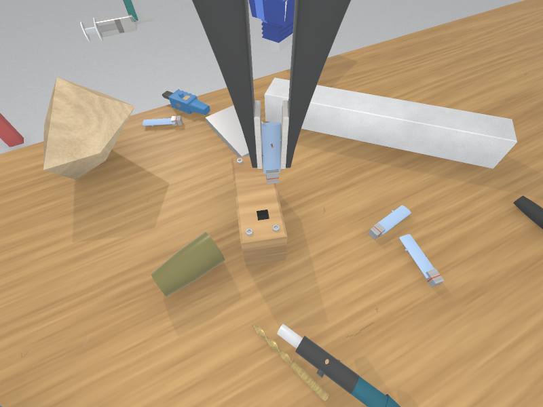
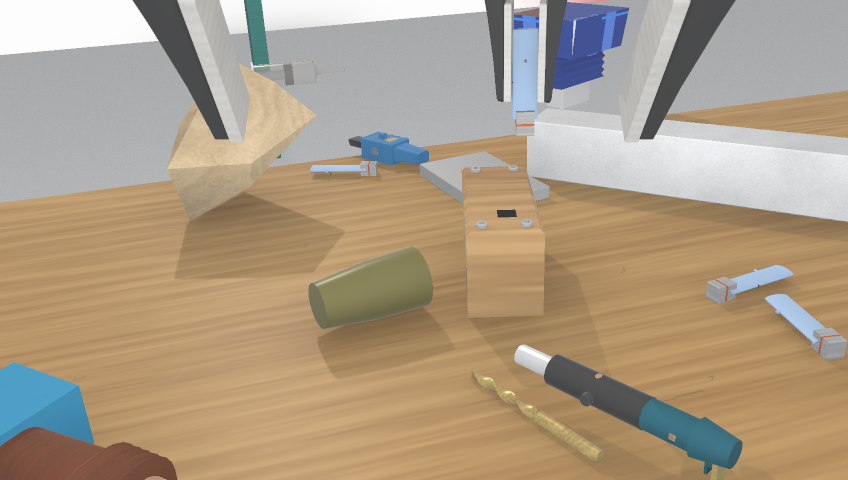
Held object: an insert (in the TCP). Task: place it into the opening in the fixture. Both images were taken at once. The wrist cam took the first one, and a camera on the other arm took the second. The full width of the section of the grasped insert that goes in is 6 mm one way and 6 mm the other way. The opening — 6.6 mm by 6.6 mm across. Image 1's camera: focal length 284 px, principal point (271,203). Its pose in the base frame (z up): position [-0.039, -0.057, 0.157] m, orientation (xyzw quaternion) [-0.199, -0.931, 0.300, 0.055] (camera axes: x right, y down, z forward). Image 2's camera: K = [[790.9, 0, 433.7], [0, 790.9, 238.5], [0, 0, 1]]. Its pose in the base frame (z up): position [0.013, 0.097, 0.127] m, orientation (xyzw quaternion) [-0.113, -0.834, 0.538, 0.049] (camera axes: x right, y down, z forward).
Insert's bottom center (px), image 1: (272,178)
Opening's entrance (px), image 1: (262,214)
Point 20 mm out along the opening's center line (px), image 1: (261,193)
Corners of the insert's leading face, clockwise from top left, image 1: (265,175), (277,173), (278,182), (267,184)
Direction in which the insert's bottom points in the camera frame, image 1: [0.02, 0.58, 0.81]
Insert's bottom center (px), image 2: (524,133)
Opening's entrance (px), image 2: (506,213)
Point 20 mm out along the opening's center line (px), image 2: (506,158)
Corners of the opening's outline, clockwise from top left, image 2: (496,210), (515,209), (517,217), (497,217)
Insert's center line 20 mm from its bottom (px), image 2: (525,73)
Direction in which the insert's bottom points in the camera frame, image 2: [0.04, 0.91, 0.42]
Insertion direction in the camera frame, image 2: [0.04, 0.91, 0.42]
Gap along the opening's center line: 28 mm
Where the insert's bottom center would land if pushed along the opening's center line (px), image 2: (524,210)
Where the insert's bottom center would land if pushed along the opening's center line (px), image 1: (272,209)
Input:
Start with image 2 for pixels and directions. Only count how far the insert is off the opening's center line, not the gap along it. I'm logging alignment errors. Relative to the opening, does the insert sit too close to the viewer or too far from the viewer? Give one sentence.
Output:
It sits too far from the viewer.
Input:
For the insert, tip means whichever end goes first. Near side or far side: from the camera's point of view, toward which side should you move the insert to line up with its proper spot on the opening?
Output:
Near side
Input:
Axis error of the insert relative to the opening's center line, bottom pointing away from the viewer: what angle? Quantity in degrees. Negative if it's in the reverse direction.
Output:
0
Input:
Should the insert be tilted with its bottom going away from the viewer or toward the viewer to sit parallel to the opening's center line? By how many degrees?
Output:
0°
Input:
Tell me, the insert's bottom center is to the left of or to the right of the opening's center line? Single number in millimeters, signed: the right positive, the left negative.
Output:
6
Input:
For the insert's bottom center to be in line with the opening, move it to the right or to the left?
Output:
Left
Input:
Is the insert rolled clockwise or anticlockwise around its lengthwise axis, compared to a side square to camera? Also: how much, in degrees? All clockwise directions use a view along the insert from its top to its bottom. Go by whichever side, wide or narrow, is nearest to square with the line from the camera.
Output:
4° anticlockwise
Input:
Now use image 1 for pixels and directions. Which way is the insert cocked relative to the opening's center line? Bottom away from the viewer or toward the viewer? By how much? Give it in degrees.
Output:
0°
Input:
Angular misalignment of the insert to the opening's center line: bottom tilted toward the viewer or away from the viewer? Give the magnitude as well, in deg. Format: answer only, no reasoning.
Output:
0°
